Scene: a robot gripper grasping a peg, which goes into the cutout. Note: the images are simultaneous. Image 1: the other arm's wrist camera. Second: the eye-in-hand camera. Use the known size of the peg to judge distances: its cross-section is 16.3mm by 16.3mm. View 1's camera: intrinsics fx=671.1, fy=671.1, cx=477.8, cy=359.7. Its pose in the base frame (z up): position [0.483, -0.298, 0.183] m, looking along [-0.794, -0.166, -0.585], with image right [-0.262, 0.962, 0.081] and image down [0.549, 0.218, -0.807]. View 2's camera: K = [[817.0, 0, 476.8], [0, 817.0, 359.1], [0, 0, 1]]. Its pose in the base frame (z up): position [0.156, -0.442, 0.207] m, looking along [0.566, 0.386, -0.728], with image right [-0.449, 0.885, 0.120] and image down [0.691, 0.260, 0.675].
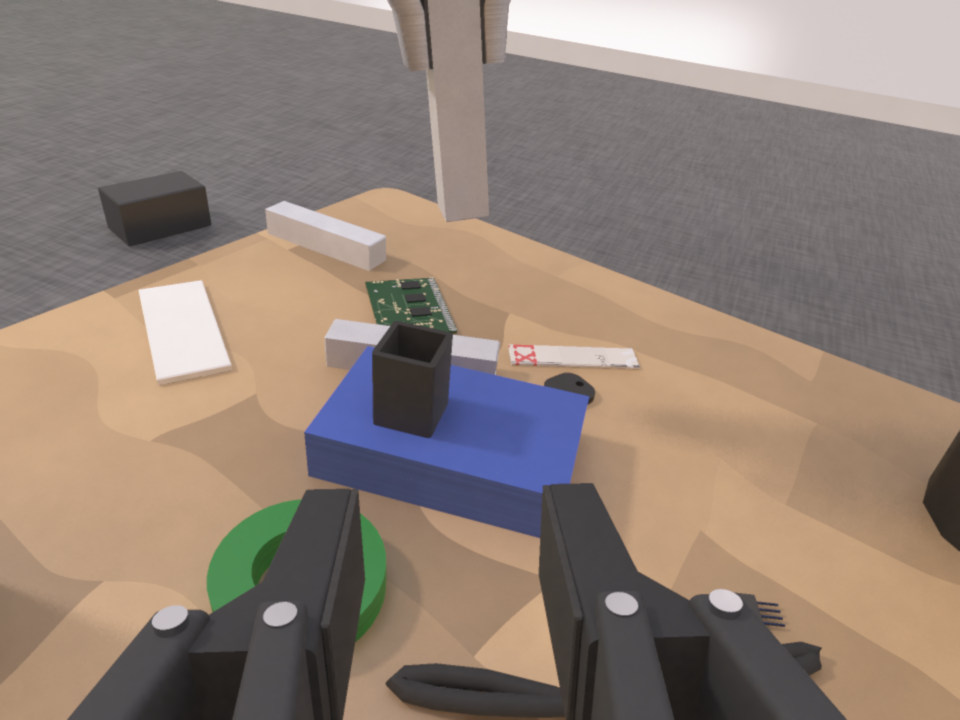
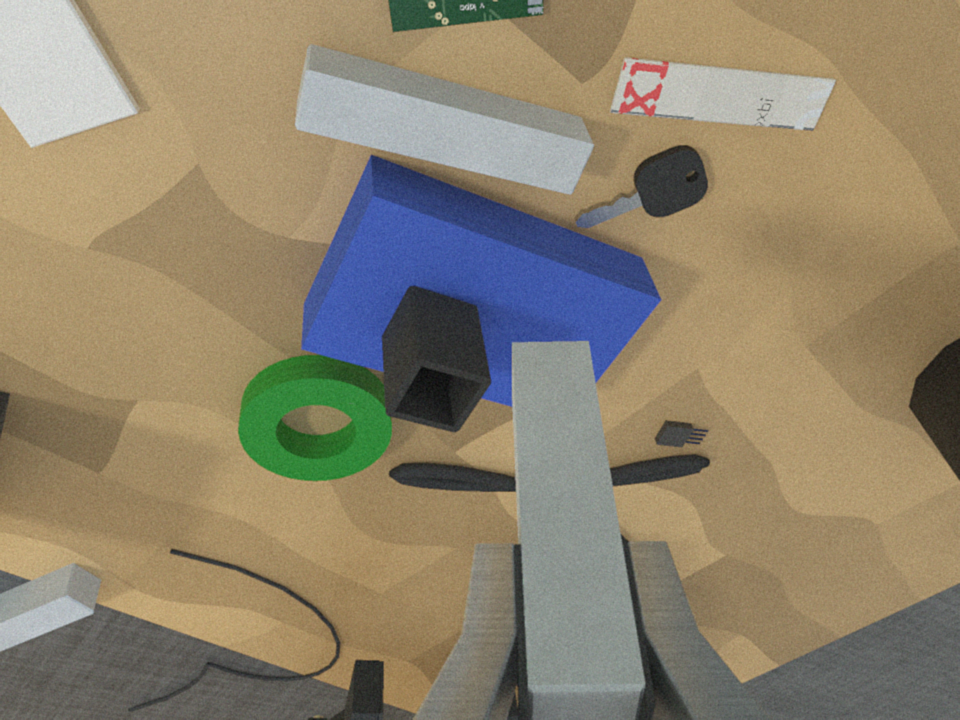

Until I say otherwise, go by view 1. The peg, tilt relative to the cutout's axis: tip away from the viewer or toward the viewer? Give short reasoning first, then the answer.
If it were straight, the peg would be seen about 66° from end-on
It's seen about 69° from end-on
Its rear end leans 69 - 66 = 3° away from the viewer, so its tip points toward the viewer
=> Toward
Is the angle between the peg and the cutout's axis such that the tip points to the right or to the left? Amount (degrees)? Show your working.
Tip at (463, 212)
50 mm back along its center line: (453, 71)
If it were straight, that would be at (473, 72)
The difference has a component of 19.7 px to the left
At about 2.98 px/mm, that's 19.7 / 2.98 = 6.6 mm
Its rear end leans asin(6.6 / 50) = 8° that way, so its tip points to the right
=> Right, 8 degrees
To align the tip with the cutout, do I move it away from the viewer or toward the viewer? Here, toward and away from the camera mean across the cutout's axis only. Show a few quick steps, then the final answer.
View 1: tip at (463, 212), cutout at (413, 343)
View 2: tip at (549, 368), cutout at (438, 397)
Let g be the gap along the axis, d the offset away from view 1's camera, and s the offset to the right in view 1
s ≈ 15.6 mm
In view 1 it looks 50.1 mm out along the axis: 0.82 g + 0.57 d - 0.02 s = 50.1
In view 2 it looks -3.3 mm out along the axis: 0.71 g - 0.68 d + 0.16 s = -3.3
Solving: g = 32.2 mm, d = 42.1 mm
=> Toward
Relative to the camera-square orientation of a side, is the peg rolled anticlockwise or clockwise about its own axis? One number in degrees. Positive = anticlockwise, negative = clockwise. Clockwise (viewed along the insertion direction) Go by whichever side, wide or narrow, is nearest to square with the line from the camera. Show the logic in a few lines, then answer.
Across its tip, its midline runs from (443, 215) to (482, 209)
Square to the camera, that would run from (443, 213) to (482, 211)
So it's rolled about 11° anticlockwise
=> 11
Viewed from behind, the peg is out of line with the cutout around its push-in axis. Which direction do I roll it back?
Clockwise
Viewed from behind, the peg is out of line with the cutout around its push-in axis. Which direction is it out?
Counterclockwise
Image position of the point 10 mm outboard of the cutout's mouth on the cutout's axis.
(414, 319)
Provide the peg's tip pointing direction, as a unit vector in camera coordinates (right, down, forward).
[0.05, 0.83, 0.56]
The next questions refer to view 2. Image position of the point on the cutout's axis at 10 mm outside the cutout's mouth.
(441, 423)
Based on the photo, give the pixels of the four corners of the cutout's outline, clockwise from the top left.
(421, 366), (482, 383), (453, 426), (394, 411)
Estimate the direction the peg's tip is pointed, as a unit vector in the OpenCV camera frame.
[0.00, -0.63, 0.77]
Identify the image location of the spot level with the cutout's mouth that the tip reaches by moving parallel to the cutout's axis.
(525, 280)
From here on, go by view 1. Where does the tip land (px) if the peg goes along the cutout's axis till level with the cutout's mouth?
(457, 286)
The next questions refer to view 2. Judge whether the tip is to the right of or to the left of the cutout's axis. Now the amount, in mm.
Right, 28.1 mm
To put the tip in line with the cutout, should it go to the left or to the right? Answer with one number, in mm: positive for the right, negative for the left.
-28.1
